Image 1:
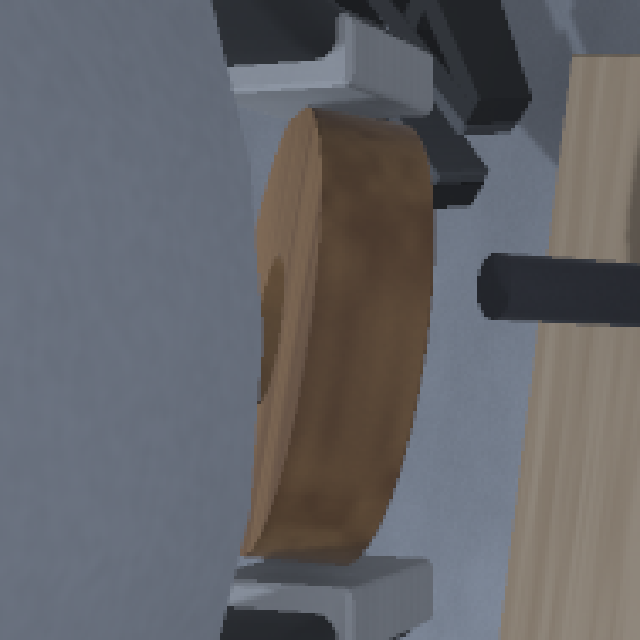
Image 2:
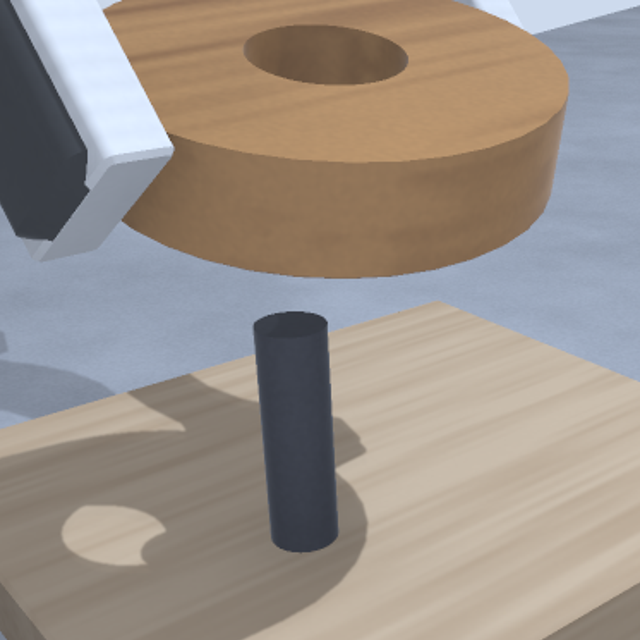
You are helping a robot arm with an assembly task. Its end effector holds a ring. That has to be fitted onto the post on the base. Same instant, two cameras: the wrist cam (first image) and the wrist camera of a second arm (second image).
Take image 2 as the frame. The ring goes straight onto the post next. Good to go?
No. Swing the ring's back end 4 deg left and 13 deg to the far side, pivoting on its leading end. Move the ring 4.5 mm left and 5.8 mm to the near side. Then push it straight on.
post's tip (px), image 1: (493, 286)
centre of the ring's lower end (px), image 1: (369, 343)
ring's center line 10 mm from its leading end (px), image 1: (278, 331)
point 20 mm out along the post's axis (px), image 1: (334, 275)
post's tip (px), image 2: (290, 324)
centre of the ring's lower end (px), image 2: (323, 158)
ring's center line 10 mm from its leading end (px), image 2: (326, 64)
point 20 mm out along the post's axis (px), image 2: (276, 132)
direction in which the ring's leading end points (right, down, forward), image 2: [-0.10, 0.79, 0.61]
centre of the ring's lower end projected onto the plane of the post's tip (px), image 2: (330, 303)
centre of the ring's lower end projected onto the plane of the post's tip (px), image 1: (497, 348)
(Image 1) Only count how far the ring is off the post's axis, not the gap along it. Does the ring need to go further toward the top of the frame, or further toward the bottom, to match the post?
Further toward the top
